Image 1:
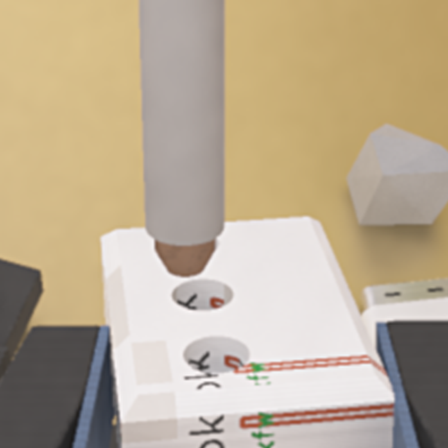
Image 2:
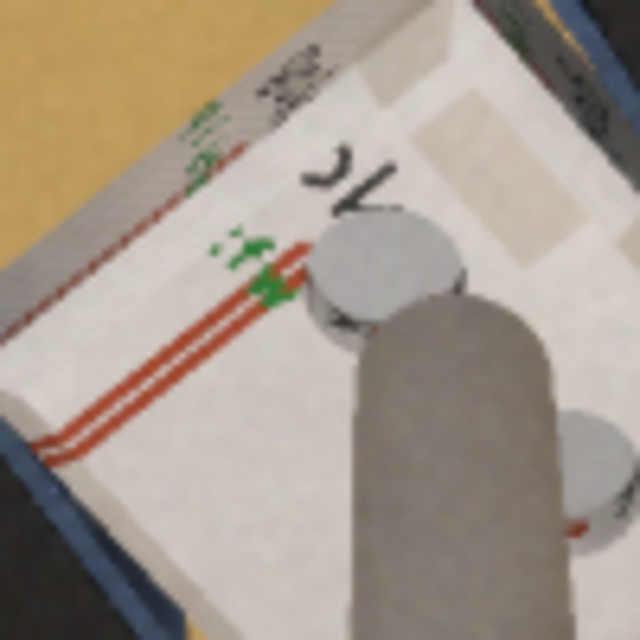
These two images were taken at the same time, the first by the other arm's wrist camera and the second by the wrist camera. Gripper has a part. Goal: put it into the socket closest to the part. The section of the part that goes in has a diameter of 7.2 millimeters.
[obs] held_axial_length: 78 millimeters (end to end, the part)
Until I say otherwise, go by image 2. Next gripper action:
Move the part 3 mm left and 1 mm away from the camera. Then guide it straight in.
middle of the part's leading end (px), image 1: [185, 268]
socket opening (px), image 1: [216, 354]
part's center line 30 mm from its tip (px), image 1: [181, 24]
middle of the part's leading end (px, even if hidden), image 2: [452, 341]
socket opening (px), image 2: [384, 283]
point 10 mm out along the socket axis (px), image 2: [383, 358]
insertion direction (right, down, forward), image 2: [0.03, -0.28, 0.96]
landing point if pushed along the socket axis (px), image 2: [449, 255]
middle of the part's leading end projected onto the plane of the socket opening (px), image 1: [187, 352]
